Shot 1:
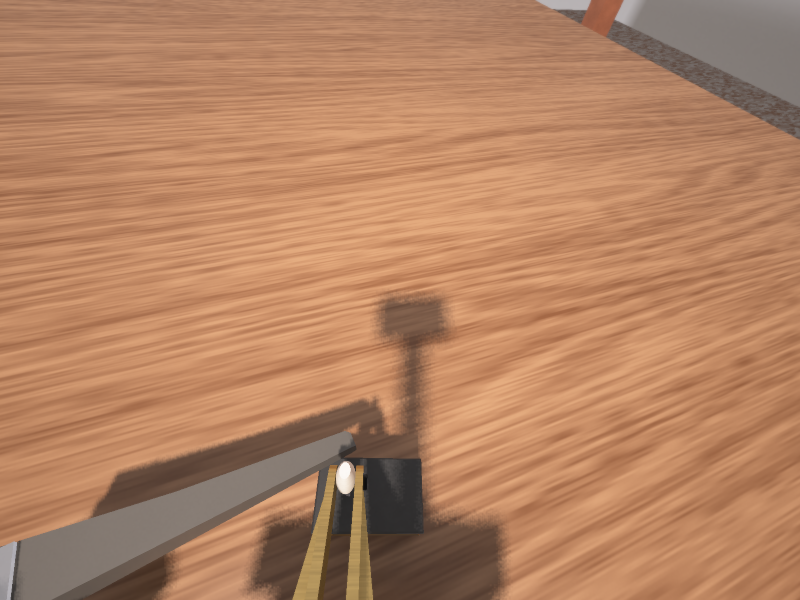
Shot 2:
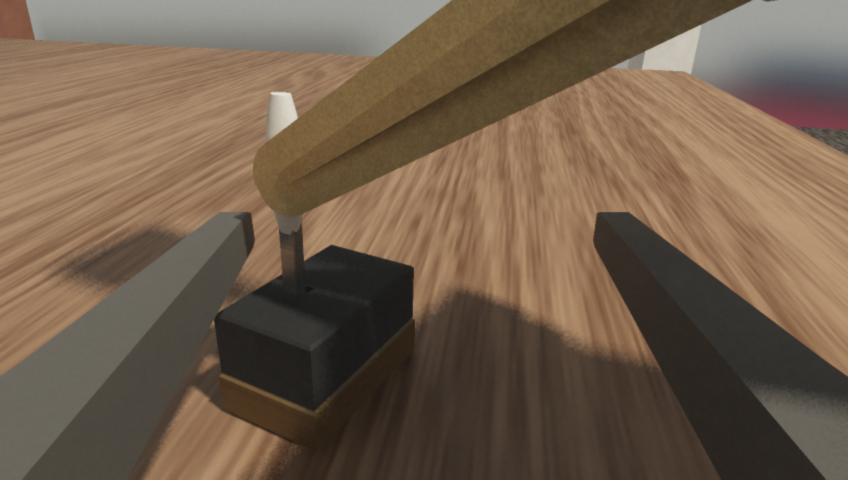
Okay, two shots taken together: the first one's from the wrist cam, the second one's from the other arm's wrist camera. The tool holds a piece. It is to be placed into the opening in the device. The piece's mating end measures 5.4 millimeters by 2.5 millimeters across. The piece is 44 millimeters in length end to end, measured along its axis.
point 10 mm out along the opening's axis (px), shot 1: x=363, y=478
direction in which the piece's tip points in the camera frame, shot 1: [-0.11, 0.59, 0.80]
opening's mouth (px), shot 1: x=363, y=481
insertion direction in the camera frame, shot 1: [-0.09, 0.59, 0.80]
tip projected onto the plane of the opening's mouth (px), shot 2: x=294, y=302
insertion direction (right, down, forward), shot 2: [-0.03, 0.91, 0.41]
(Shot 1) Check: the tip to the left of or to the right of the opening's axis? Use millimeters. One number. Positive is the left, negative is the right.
6.0
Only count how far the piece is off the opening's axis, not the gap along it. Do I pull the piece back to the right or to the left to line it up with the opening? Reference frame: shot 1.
right
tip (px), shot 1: x=347, y=488
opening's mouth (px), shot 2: x=300, y=288
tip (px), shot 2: x=293, y=291
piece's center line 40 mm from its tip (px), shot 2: x=282, y=114
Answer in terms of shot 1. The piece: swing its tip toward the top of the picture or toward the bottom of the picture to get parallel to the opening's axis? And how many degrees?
up, 0.1°
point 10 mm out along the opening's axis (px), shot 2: x=298, y=250
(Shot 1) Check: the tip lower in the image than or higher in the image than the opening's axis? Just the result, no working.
lower
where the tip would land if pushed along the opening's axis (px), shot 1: x=347, y=489
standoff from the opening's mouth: 2.9 mm
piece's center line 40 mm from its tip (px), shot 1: x=345, y=472
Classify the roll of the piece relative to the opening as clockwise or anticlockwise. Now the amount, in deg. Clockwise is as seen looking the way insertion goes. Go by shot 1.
0.0°
